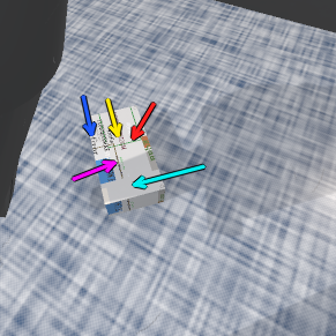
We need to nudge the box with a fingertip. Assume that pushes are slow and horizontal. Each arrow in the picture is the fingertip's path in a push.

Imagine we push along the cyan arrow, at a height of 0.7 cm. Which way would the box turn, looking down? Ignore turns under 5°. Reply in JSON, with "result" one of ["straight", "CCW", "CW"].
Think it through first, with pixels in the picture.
The push goes from [203, 166] to [134, 184].
In the picture, it goes mostly left.
The center of mass is at [123, 157].
The push's line passes below the center of mass.
Pushing left, below the center of mass, turns it clockwise.
Answer: {"result": "CW"}
